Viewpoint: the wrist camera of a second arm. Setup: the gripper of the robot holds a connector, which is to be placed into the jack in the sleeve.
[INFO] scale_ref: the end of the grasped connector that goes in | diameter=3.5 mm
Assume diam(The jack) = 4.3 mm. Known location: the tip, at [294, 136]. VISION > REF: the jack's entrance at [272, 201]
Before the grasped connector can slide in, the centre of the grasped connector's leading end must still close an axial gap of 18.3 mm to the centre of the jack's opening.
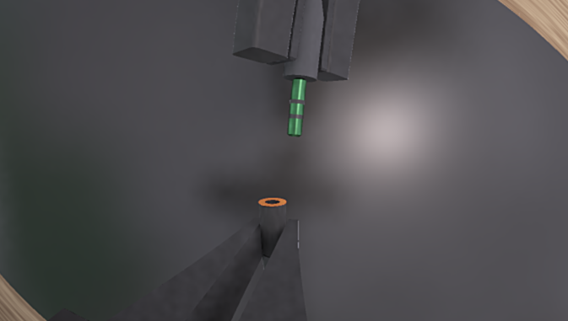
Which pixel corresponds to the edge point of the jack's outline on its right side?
[280, 201]
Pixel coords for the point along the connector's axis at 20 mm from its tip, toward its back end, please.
[302, 55]
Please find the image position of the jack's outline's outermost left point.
[264, 202]
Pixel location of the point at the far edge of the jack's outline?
[272, 199]
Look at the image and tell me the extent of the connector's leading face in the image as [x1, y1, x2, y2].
[289, 136, 299, 136]
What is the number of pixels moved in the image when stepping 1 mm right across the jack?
3.6
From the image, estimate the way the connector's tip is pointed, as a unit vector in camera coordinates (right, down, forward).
[-0.09, 0.99, 0.06]
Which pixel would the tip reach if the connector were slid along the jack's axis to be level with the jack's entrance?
[294, 210]
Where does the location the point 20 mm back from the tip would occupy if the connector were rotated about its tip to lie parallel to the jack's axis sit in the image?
[297, 53]
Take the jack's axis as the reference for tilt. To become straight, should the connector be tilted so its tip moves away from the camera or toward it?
It should be tilted so its tip moves away from the camera.
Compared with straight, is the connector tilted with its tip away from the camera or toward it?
It's tilted with its tip toward the camera.
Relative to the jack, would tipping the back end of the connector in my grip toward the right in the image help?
No
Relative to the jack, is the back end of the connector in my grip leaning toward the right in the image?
Yes
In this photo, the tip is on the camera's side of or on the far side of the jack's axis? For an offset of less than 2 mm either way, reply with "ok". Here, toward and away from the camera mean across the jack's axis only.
camera's side
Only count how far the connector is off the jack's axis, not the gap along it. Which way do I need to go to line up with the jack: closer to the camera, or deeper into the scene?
Deeper into the scene.
